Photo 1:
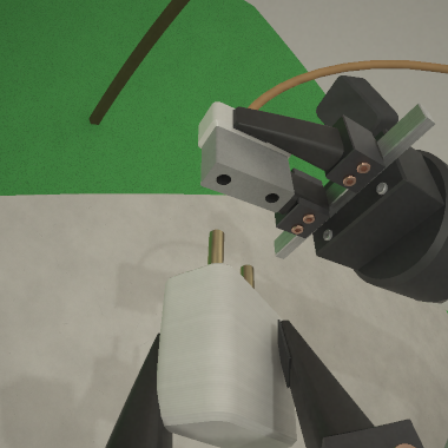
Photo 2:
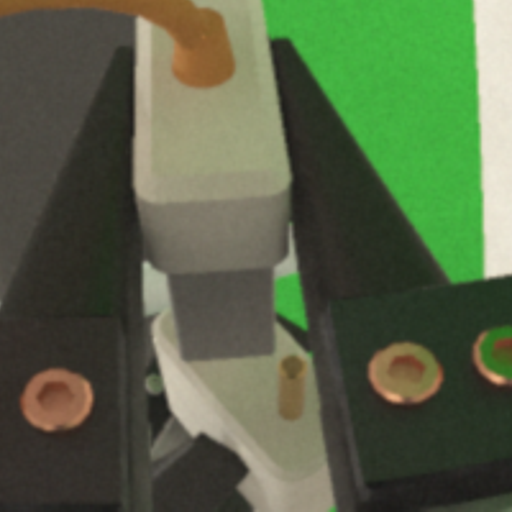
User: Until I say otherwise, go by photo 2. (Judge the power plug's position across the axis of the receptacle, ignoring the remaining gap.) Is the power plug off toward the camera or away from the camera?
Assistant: away from the camera
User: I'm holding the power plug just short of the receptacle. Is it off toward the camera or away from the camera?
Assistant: It's off away from the camera.
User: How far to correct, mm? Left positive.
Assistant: 4 mm
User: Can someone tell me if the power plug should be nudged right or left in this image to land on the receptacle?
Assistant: It should be nudged left.
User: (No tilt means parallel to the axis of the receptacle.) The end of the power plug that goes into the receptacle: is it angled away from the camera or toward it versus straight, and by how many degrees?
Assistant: Toward the camera, 4°
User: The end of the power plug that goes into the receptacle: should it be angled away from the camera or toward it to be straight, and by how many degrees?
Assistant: Away from the camera, 4°
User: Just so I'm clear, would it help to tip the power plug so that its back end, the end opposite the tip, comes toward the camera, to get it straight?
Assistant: Yes
